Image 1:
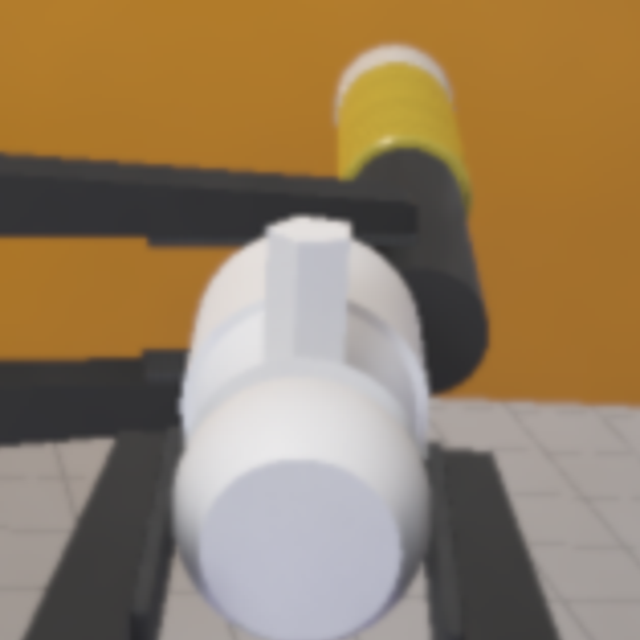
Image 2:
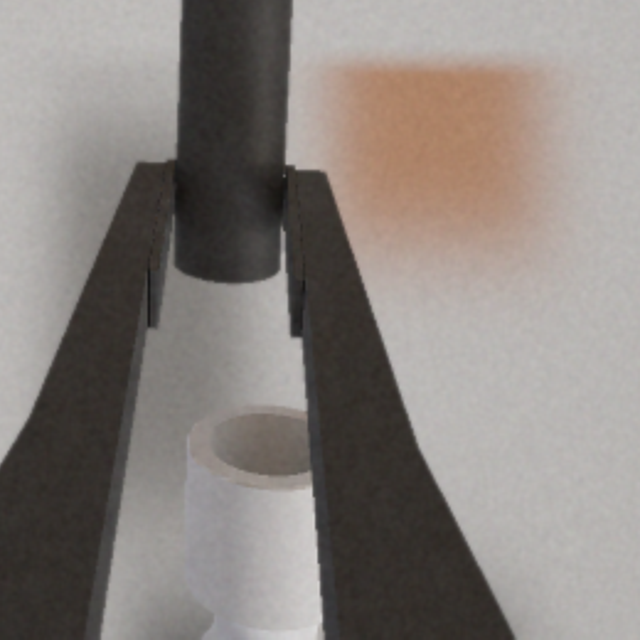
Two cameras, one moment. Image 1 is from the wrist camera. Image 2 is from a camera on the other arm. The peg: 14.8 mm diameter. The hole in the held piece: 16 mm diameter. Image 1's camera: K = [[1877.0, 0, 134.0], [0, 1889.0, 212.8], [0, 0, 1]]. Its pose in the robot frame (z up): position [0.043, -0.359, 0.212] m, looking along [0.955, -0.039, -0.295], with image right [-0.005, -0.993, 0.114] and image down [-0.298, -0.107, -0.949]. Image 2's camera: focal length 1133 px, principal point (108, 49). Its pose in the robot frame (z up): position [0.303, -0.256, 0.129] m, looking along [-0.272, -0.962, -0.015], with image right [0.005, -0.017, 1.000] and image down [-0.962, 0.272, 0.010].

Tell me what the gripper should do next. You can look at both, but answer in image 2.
Move the held piece 6.8 mm left and 11.9 mm to the far side. Then guide it straight on.
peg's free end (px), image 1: (420, 333)
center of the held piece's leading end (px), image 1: (307, 336)
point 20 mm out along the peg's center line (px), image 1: (428, 407)
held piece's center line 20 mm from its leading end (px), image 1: (304, 414)
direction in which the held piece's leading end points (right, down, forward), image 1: [0.10, -0.27, 0.96]
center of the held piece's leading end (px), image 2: (270, 443)
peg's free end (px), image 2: (226, 264)
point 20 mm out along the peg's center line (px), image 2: (221, 399)
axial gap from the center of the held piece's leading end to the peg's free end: 19.5 mm
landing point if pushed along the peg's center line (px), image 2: (276, 300)
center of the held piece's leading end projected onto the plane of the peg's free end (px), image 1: (310, 270)
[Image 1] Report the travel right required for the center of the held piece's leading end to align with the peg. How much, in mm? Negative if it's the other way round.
11.5
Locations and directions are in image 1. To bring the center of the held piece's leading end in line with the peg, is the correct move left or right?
right
